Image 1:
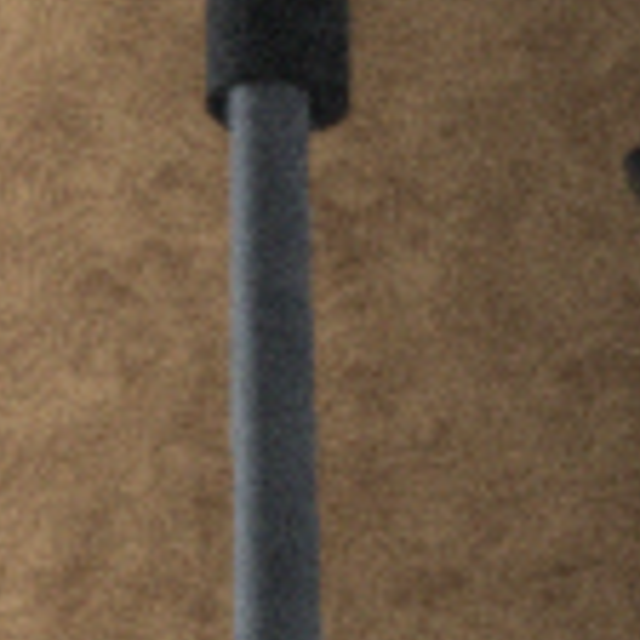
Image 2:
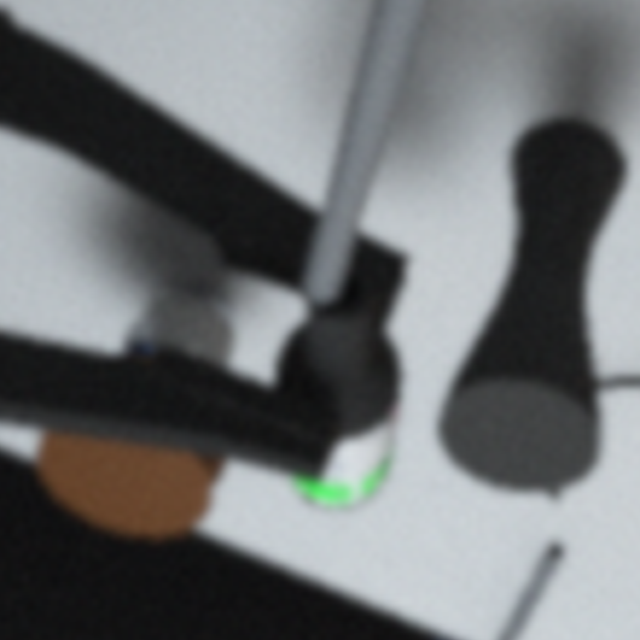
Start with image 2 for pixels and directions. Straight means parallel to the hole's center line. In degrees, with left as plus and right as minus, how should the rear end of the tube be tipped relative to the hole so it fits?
+6°

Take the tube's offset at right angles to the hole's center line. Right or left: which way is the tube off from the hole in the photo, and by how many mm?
Left, 3 mm

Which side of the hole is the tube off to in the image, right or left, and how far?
Left, 3 mm

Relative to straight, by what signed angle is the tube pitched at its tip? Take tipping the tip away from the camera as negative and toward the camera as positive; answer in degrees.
-2°

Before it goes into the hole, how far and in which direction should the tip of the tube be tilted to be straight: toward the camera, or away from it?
2° toward the camera
